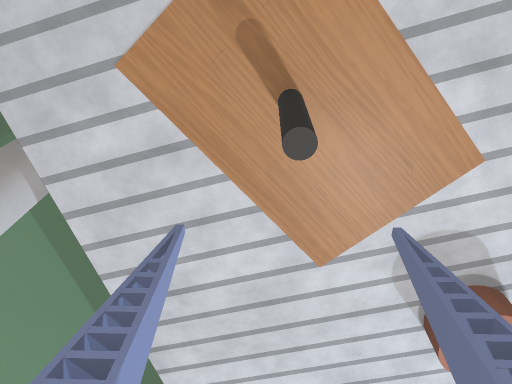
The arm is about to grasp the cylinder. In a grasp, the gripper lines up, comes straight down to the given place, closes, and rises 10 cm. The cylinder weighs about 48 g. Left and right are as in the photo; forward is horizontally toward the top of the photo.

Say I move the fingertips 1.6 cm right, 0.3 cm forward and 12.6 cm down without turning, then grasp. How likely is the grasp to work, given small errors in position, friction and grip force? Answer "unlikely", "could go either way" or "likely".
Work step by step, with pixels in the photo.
Open fingertips: (239, 131) and (364, 132)
Their height above the table: 9.2 cm
Way in: clear.
The fingers overlap it by 2.3 cm from their tips.
Width at the pads: 2.3 cm
Once gripped, the pads press on it head-on.
Weight: about 48 g
Center of mass: (294, 119), 0.1 cm horizontally from the middle of where it's gripped
The pads can hold that.
Answer: likely
